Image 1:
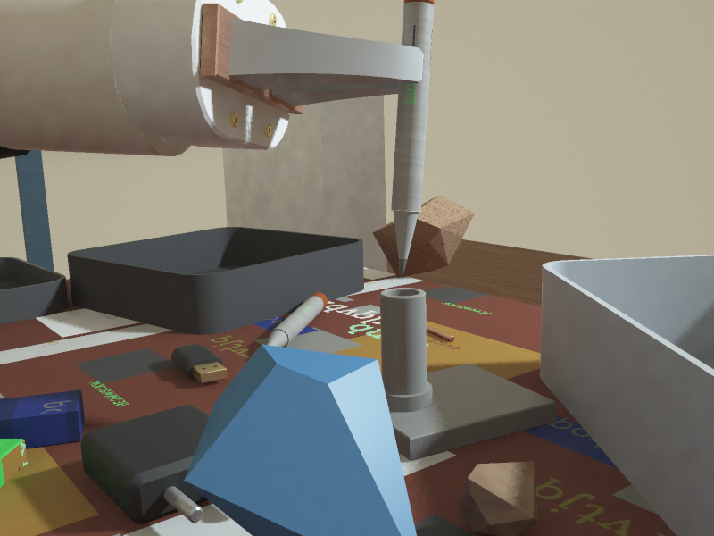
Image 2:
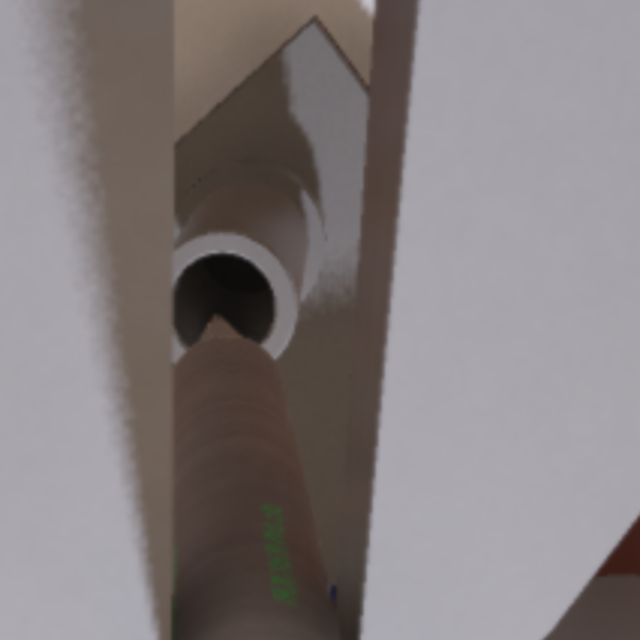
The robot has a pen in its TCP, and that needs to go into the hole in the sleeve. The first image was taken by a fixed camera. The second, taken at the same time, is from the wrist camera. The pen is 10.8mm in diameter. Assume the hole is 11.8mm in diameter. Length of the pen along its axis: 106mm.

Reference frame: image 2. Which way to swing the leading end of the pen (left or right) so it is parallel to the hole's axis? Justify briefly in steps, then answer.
Leading end at (217, 319)
50 mm back along its center line: (239, 511)
If it were straight, that would be at (155, 473)
The difference has a component of 83.8 px right
At about 13.13 px/mm, that's 83.8 / 13.13 = 6.4 mm
Its rear end leans asin(6.4 / 50) = 7° that way, so its leading end points left
So: right
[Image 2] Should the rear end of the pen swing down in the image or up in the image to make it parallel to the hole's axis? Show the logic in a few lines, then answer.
Leading end at (217, 319)
50 mm back along its center line: (239, 511)
If it were straight, that would be at (155, 473)
The difference has a component of 36.3 px down in the image
At about 12.58 px/mm, that's 36.3 / 12.58 = 2.9 mm
Its rear end leans asin(2.9 / 50) = 3° that way, so its leading end points up in the image
So: up
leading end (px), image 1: (401, 274)
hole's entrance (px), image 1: (402, 292)
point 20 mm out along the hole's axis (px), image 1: (401, 238)
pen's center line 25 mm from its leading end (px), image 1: (406, 205)
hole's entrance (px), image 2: (221, 307)
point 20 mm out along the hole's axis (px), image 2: (203, 353)
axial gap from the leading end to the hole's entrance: 6.7 mm
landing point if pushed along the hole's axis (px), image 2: (222, 305)
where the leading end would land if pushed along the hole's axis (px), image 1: (402, 292)
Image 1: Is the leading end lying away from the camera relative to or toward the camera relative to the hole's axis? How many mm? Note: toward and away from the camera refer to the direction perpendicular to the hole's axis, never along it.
away, 0.1 mm
